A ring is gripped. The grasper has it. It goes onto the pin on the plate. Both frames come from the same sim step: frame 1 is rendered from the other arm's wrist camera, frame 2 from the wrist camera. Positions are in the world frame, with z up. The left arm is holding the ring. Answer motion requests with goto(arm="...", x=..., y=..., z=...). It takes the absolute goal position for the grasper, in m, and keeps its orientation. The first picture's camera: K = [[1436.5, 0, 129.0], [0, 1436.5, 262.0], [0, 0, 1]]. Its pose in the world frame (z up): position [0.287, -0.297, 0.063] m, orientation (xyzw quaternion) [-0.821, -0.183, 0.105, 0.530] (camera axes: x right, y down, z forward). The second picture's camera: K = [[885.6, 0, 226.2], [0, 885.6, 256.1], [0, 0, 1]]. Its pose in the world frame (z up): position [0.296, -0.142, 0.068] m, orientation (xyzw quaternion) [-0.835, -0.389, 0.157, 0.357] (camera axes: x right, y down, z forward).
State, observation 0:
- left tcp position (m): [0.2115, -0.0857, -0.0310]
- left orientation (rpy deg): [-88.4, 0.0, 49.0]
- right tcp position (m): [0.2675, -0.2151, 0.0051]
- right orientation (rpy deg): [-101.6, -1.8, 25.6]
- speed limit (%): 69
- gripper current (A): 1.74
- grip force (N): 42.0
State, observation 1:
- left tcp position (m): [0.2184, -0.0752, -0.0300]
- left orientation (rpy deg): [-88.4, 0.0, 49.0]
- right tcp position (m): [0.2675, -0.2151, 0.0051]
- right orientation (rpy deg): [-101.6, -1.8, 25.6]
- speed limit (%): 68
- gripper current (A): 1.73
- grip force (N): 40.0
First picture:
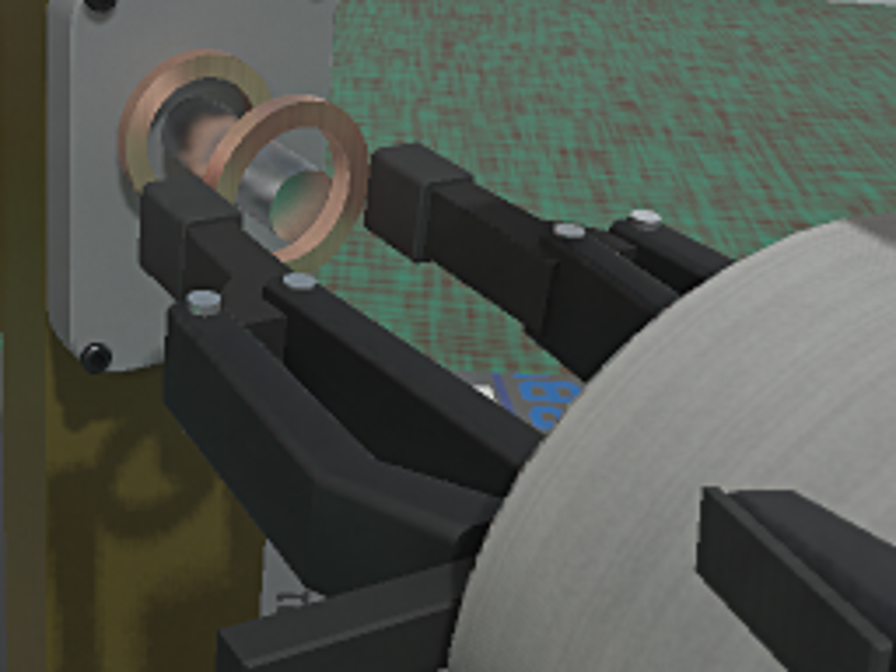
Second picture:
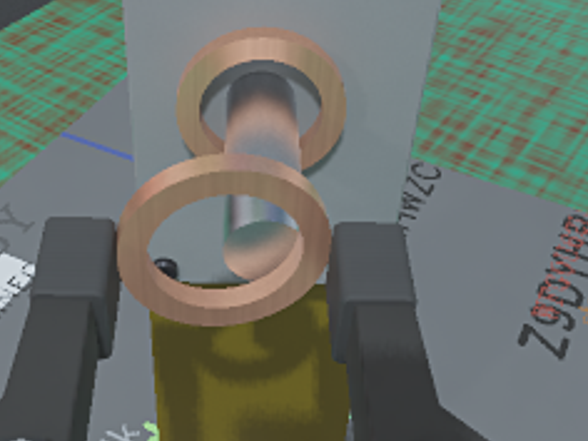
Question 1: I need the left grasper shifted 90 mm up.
goto(arm="left", x=0.2184, y=-0.0752, z=0.0600)
